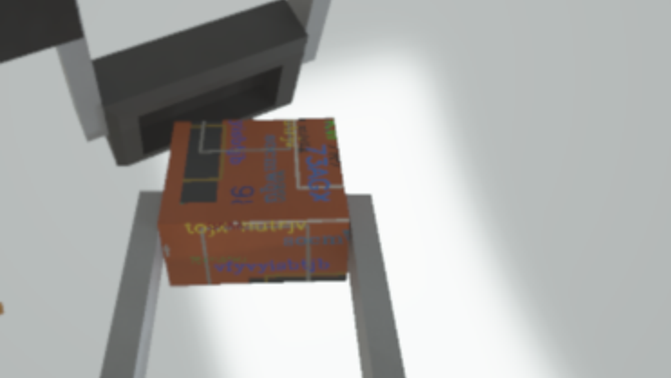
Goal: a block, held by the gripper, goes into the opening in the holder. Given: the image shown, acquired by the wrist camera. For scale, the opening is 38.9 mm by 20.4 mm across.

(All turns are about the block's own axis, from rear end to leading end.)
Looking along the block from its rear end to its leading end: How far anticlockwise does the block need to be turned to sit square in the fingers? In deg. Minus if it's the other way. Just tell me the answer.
-3

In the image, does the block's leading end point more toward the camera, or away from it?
Away
